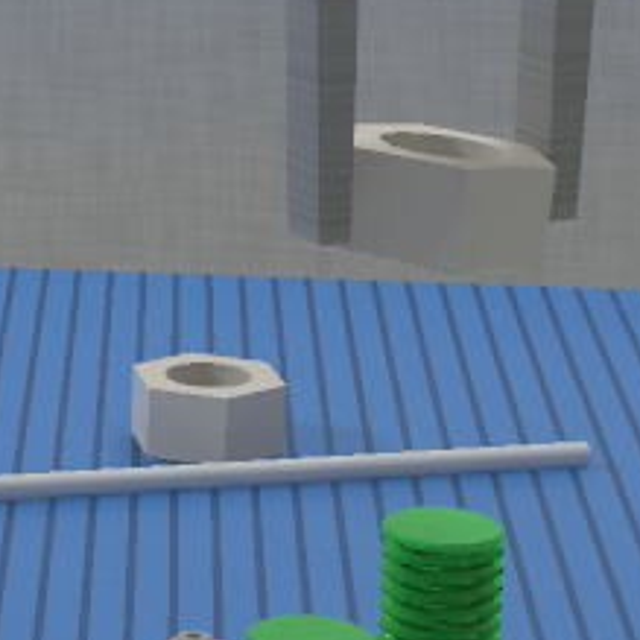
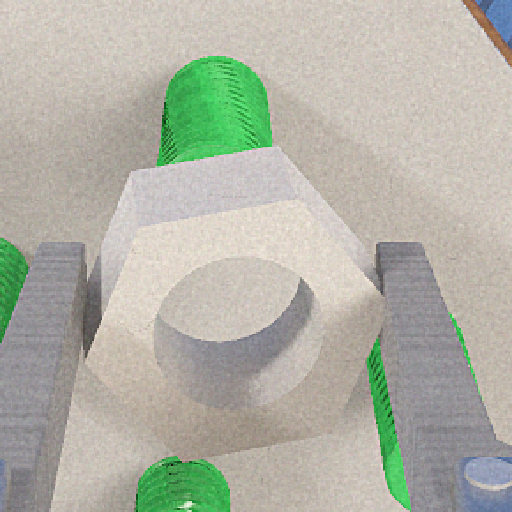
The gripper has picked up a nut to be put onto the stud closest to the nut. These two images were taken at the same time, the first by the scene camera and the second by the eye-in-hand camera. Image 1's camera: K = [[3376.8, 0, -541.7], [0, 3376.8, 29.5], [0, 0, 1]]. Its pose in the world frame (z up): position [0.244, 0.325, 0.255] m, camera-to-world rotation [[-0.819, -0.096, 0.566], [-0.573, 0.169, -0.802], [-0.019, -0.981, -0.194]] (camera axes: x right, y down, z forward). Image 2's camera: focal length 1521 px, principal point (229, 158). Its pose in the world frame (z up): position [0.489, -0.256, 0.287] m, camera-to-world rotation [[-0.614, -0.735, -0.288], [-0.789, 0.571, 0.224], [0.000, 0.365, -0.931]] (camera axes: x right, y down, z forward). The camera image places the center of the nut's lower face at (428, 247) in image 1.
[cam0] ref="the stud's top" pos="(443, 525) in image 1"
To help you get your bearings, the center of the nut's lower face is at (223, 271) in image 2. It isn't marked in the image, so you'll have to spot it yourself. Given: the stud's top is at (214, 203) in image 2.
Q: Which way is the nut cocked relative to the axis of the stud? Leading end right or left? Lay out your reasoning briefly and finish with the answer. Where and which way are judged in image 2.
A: Leading end at (223, 271)
10 mm back along its center line: (231, 307)
If it were straight, that would be at (222, 306)
The difference has a component of 9.3 px right
At about 8.17 px/mm, that's 9.3 / 8.17 = 1.1 mm
Its rear end leans asin(1.1 / 10) = 6° that way, so its leading end points left
Answer: left
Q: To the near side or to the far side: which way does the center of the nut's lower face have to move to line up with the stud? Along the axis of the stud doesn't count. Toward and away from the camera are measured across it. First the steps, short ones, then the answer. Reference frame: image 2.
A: Image 2: leading end at (223, 271), stud at (214, 203)
Image 1: leading end at (428, 247), stud at (443, 525)
Let g be the gap along the axis, d the offset away from image 2's camera, and s the offset to the right in image 2
s ≈ 1.4 mm
In image 2 it looks 8.6 mm out along the axis: 0.39 g + 0.92 d - 0.01 s = 8.6
In image 1 it looks 44.8 mm out along the axis: 0.95 g - 0.27 d + 0.18 s = 44.8
Solving: g = 44.2 mm, d = -9.4 mm
Answer: far side
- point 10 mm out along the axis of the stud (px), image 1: (445, 466)
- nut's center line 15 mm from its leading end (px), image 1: (441, 157)
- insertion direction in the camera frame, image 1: [0.02, 0.98, 0.19]
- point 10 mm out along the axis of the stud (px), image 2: (213, 229)
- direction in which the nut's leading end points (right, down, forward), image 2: [-0.11, -0.37, 0.92]
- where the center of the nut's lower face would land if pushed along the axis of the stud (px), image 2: (224, 147)
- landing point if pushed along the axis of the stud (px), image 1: (418, 505)
